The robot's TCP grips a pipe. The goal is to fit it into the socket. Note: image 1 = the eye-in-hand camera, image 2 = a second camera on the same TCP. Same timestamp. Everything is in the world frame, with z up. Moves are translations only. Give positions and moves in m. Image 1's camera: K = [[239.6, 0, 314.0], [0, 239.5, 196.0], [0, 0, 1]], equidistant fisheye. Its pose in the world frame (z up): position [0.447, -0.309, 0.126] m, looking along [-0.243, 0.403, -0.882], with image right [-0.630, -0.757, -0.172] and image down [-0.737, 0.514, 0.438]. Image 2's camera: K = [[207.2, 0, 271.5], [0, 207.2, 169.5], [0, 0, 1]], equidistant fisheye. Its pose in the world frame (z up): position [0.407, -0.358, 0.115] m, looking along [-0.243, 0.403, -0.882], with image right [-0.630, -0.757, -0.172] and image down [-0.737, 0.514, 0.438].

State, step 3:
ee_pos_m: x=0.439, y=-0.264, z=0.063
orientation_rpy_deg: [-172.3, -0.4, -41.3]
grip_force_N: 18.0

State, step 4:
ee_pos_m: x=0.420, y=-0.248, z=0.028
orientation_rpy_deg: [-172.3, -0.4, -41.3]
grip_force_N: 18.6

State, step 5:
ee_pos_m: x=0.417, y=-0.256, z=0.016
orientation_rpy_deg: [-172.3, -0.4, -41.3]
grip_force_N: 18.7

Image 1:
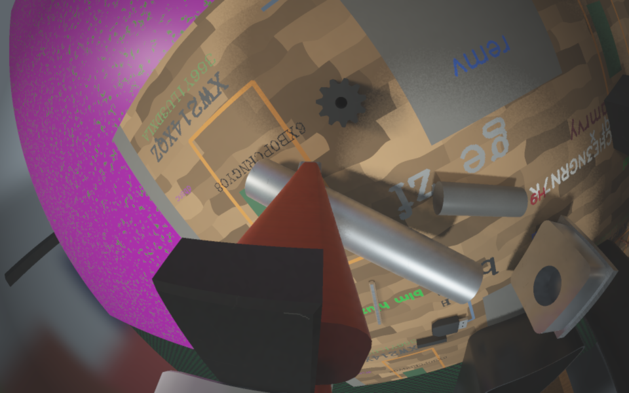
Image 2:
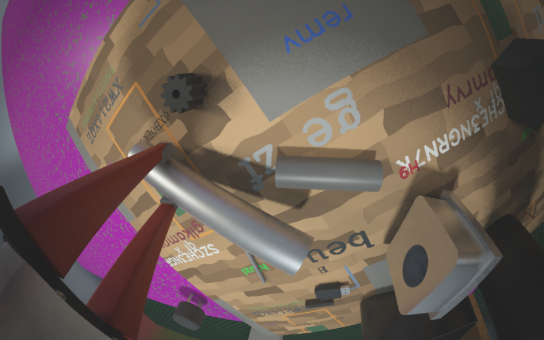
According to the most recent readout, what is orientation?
[-172.3, -0.4, -41.3]

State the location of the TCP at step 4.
x=0.420, y=-0.248, z=0.028
